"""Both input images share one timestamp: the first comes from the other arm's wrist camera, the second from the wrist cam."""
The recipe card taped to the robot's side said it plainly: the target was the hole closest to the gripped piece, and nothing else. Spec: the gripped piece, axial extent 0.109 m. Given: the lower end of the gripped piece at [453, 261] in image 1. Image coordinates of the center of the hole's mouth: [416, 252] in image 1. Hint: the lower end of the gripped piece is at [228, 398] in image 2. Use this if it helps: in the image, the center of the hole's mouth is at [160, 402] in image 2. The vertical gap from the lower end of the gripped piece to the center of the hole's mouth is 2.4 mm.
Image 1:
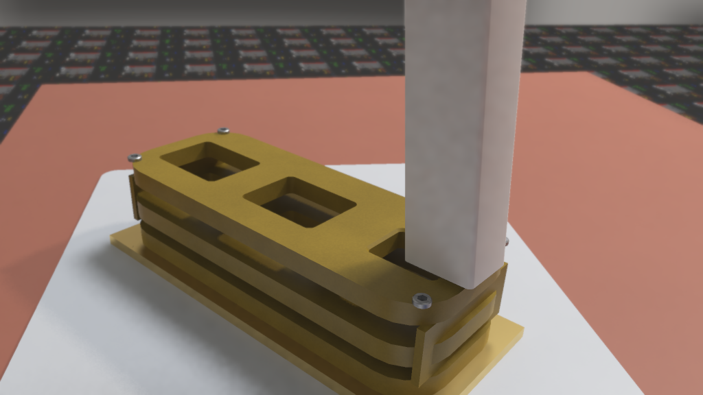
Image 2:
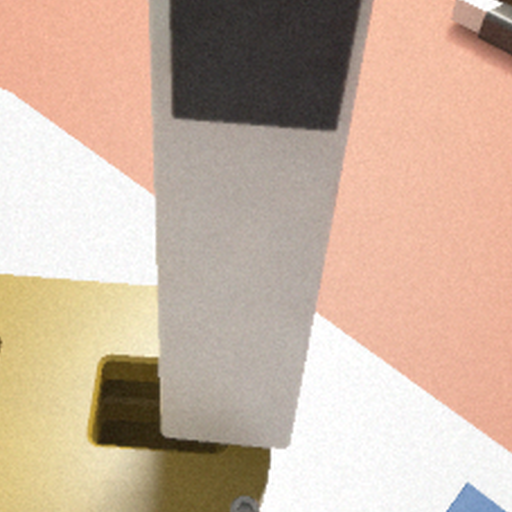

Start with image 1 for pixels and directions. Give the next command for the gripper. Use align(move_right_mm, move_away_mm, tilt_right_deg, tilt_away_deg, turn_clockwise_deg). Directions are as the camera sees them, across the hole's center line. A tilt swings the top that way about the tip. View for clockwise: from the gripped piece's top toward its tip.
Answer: align(-12.4, 6.6, 5, 1, -4)

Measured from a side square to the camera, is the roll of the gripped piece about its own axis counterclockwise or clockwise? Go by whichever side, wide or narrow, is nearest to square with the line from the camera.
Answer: clockwise
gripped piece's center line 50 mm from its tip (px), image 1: [460, 112]
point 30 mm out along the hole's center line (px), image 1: [424, 170]
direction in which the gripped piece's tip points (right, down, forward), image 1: [0.04, 0.89, 0.45]
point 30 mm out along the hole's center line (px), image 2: [168, 309]
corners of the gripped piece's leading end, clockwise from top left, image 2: [172, 352], [292, 364], [291, 450], [159, 436]
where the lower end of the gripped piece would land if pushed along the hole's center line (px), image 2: [227, 405]
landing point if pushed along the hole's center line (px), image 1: [452, 267]
